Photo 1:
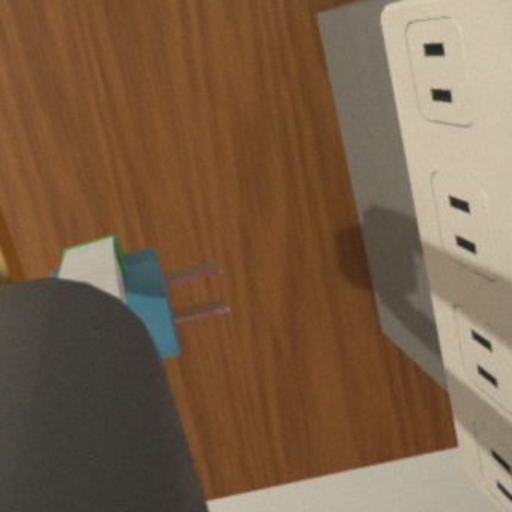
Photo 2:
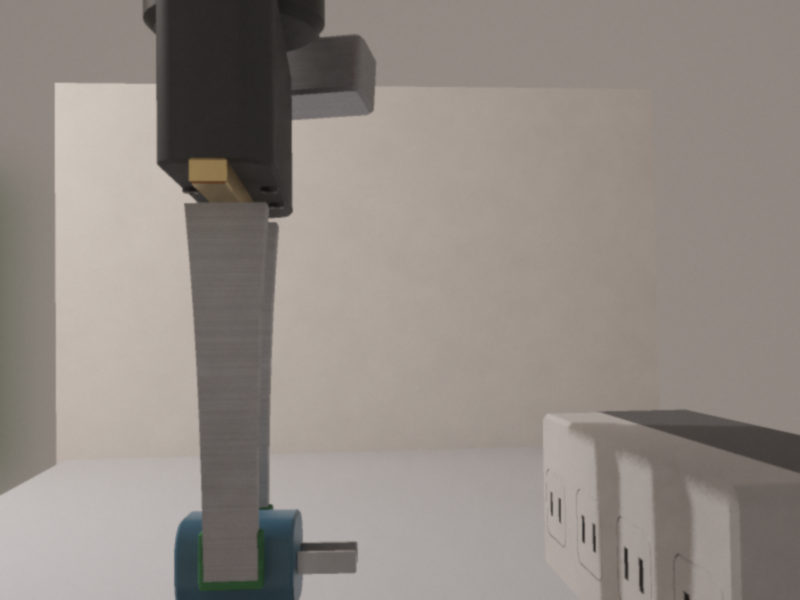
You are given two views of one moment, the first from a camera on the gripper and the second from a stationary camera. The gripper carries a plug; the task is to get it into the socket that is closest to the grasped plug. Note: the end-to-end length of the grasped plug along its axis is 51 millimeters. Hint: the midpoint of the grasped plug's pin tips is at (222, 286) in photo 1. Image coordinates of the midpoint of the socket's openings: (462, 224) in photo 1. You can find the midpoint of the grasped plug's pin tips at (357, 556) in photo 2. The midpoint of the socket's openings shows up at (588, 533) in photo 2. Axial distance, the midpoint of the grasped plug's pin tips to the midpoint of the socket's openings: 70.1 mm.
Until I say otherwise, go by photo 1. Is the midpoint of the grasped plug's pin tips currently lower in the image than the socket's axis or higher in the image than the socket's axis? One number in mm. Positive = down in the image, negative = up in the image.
-1.9

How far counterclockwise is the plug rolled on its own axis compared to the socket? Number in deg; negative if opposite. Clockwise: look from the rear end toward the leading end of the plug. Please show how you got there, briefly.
Across its leading end, its midline runs from (218, 264) to (227, 306)
Matched to the socket, that would run from (218, 264) to (227, 306)
So it's rolled about 0°
So: 0

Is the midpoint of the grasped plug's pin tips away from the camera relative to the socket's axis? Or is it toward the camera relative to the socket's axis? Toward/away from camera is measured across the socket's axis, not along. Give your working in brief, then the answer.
Photo 1: leading end at (222, 286), socket at (462, 224)
Photo 2: leading end at (357, 556), socket at (588, 533)
Let g be the gap along the axis, d the offset away from photo 1's camera, and s the offset downward in photo 1
s ≈ -1.9 mm
In photo 1 it looks 63.6 mm out along the axis: 0.88 g + 0.48 d = 63.6
In photo 2 it looks 4.7 mm across the axis (down is positive): 0.96 d - 0.26 s = 4.7
Solving: g = 69.9 mm, d = 4.4 mm
So: away

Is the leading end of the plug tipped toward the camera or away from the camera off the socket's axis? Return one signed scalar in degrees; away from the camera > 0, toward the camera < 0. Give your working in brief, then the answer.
If it were straight, the plug would be seen about 84° from end-on
It's seen about 82° from end-on
Its rear end leans 84 - 82 = 2° toward the camera, so its leading end points away from the camera
So: +2
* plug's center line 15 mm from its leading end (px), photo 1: (174, 297)
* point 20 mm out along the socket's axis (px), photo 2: (523, 535)
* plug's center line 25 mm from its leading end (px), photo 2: (272, 558)
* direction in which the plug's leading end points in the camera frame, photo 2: [1.00, -0.02, 0.01]
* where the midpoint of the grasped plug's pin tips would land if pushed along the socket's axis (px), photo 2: (589, 549)
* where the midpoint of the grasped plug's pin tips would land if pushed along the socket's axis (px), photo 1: (451, 220)
